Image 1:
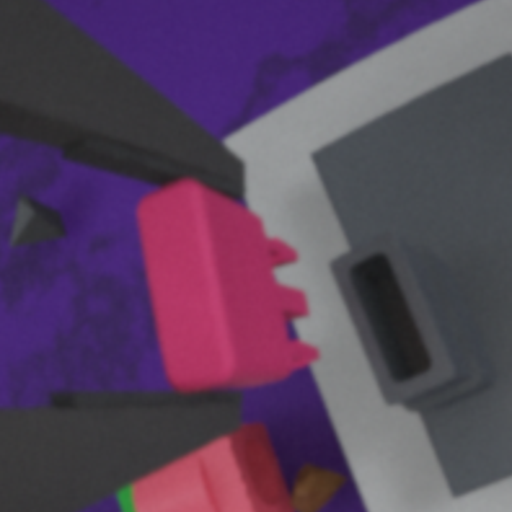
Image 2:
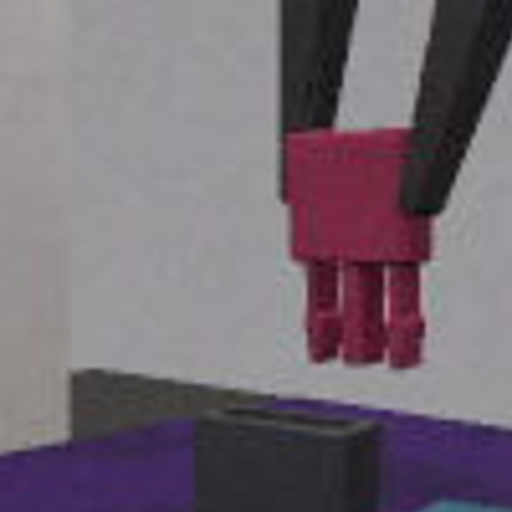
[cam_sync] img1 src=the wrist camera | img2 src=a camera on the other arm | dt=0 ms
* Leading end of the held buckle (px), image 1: (291, 308)
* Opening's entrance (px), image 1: (389, 316)
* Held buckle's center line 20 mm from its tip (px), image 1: (246, 298)
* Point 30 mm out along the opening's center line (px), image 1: (330, 296)
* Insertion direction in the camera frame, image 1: [0.33, 0.00, 0.94]
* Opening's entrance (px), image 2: (288, 418)
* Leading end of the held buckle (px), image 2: (365, 363)
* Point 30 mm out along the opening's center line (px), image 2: (292, 244)
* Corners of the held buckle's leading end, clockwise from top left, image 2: (309, 362), (332, 357), (423, 364), (400, 370)
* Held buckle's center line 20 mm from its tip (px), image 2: (360, 251)
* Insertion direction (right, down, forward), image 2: [-0.03, 0.98, 0.17]
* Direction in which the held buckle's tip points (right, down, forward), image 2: [0.04, 0.98, 0.20]
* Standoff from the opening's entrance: 8.7 mm
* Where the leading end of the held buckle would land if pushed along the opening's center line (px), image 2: (363, 411)
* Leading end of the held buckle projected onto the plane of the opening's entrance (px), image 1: (309, 313)

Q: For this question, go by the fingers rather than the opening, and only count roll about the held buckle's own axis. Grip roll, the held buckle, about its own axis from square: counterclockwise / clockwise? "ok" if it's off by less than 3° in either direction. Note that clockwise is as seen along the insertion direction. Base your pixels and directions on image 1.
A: Counterclockwise

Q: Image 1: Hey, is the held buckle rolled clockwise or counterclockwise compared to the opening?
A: Clockwise

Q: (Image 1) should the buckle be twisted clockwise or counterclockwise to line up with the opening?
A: counterclockwise

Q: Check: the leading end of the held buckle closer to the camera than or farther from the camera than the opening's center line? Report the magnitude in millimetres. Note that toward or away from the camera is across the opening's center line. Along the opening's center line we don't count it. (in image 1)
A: 15.6 mm farther

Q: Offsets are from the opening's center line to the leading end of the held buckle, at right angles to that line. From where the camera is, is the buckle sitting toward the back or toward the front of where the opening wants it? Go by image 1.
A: back

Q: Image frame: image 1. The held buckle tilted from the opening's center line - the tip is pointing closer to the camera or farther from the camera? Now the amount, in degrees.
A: 5° farther

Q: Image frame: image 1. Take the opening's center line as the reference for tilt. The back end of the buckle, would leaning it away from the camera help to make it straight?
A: Yes

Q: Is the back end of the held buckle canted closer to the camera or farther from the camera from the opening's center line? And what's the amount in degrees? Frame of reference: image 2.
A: 1° closer
